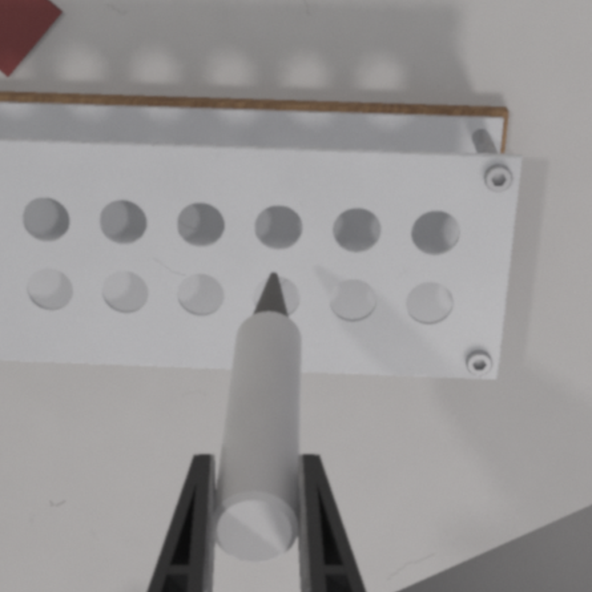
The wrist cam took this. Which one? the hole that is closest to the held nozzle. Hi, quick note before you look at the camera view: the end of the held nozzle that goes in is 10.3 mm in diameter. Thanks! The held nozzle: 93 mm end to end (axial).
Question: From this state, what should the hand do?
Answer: It's lined up and straight, so push it straight in.

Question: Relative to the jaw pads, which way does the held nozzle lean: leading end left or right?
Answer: right
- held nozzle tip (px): [273, 275]
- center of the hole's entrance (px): [278, 227]
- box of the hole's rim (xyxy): [254, 205, 302, 249]
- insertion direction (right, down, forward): [0.05, -0.38, 0.93]
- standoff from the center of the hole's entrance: 27.8 mm
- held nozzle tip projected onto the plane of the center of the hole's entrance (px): [277, 228]
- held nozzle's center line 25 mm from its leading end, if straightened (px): [270, 326]
